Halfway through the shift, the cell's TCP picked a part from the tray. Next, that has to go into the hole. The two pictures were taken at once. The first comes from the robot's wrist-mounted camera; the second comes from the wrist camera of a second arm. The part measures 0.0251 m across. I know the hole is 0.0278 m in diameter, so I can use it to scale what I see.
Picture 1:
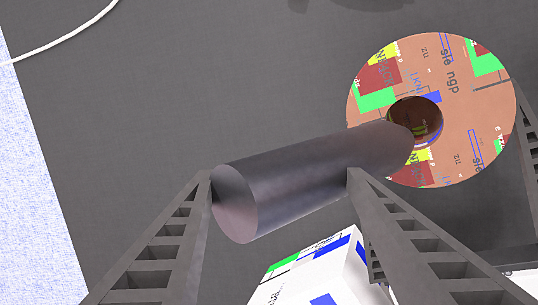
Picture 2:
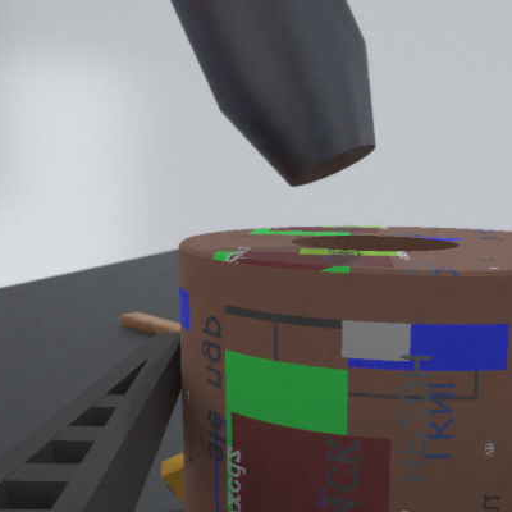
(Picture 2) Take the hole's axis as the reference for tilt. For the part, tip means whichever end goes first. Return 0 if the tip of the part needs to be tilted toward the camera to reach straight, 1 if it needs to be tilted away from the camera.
1

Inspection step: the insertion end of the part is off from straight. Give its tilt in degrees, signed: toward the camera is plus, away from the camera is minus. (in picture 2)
10°

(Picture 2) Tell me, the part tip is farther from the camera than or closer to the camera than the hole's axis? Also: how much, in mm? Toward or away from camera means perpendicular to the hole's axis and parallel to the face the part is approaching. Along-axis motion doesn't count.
closer, 4.0 mm

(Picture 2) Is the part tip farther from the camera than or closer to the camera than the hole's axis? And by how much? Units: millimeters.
closer, 4.0 mm
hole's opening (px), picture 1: [413, 123]
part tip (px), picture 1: [400, 141]
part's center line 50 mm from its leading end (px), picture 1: [334, 165]
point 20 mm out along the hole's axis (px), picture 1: [412, 132]
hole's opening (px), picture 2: [375, 242]
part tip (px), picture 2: [332, 166]
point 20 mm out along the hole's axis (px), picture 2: [377, 118]
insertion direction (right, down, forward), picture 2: [-0.02, 0.98, 0.18]
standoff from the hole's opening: 12.2 mm
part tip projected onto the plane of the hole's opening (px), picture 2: [331, 244]
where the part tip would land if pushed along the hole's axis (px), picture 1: [401, 135]
